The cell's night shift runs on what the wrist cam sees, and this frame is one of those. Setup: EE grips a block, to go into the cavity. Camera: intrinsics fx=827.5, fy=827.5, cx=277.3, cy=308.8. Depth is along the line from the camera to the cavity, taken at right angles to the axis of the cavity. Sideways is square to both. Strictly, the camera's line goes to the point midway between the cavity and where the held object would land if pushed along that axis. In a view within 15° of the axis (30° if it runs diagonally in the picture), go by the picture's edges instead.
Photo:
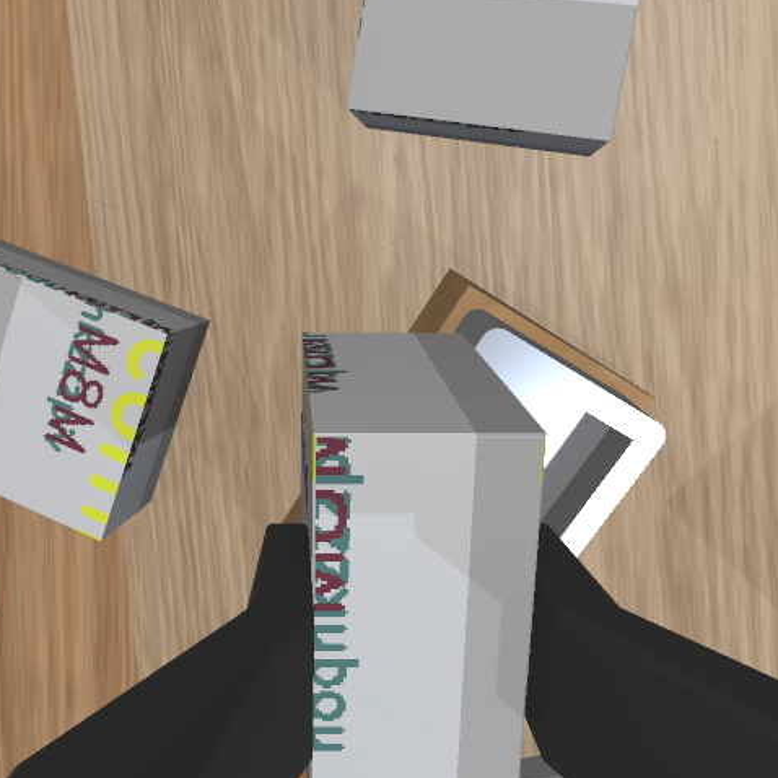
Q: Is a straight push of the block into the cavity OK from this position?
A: No. Turn the block 31° clockwise, as seen from its back end. Move the block 13.3 mm right and 16.3 mm to the far side. Then slide it straight in.

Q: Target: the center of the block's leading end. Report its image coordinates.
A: [376, 484]

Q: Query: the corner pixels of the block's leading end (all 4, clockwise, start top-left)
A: [302, 332], [460, 332], [445, 624], [300, 624]

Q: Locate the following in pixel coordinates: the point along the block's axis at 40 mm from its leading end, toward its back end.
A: [414, 623]

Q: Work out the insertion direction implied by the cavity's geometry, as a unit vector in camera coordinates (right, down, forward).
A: [0.00, -0.23, 0.97]

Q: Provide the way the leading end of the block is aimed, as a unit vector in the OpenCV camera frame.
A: [0.00, -0.23, 0.97]

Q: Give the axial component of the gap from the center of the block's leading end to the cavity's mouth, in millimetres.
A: 4.0 mm

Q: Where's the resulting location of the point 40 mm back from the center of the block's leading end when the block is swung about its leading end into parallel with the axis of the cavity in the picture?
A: [414, 623]

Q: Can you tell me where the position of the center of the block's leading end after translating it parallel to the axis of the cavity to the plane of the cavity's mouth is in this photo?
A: [374, 474]
